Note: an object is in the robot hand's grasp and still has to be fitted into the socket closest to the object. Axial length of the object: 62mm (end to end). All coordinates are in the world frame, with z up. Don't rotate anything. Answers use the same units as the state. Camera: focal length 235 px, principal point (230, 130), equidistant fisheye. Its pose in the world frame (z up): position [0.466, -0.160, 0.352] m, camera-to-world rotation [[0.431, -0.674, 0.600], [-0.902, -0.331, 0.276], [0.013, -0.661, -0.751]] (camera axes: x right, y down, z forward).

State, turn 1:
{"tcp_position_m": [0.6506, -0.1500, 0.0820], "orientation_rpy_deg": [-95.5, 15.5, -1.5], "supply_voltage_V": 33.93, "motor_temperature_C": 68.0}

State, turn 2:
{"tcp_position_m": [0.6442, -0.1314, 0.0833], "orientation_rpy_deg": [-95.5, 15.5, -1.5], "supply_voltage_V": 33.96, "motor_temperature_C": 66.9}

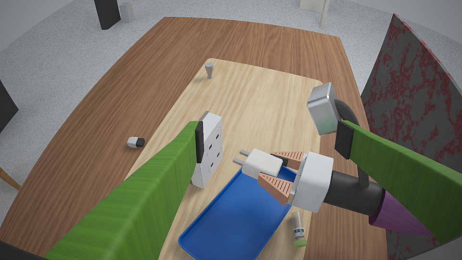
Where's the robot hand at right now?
[0.6442, -0.1314, 0.0833]

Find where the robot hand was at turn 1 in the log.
[0.6506, -0.1500, 0.0820]
